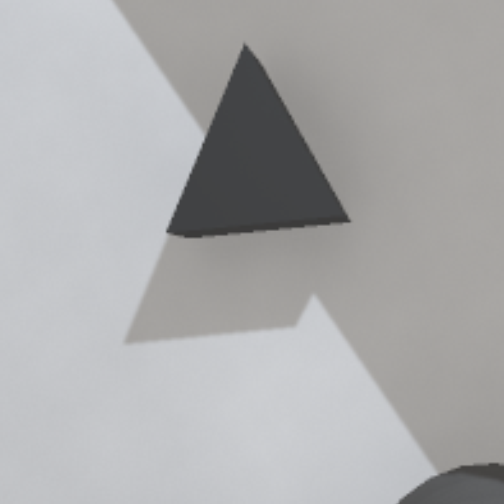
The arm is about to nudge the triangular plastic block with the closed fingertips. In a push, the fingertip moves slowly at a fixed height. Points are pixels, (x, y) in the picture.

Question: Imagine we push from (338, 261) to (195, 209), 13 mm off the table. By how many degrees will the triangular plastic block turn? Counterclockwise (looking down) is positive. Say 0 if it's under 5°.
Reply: -17

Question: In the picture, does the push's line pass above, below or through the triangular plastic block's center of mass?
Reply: Below it

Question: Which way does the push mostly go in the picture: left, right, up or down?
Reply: left
